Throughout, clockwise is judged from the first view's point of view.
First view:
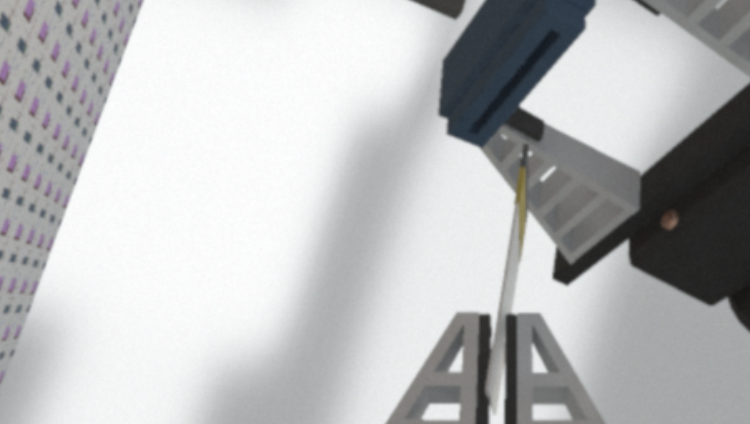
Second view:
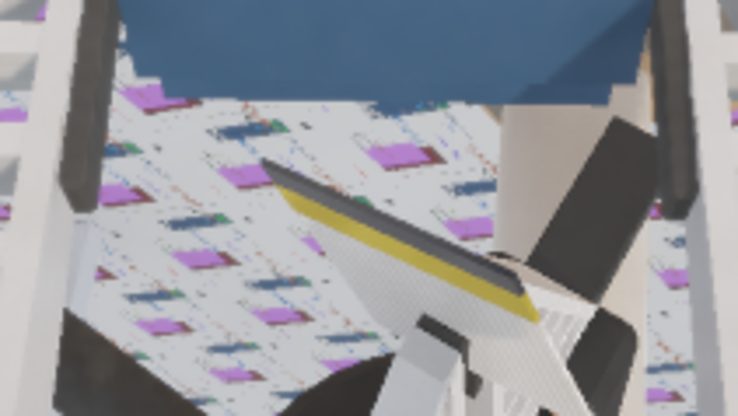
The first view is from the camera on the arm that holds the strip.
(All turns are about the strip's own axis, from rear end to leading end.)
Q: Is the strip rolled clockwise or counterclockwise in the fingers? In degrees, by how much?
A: counterclockwise, 1 degree
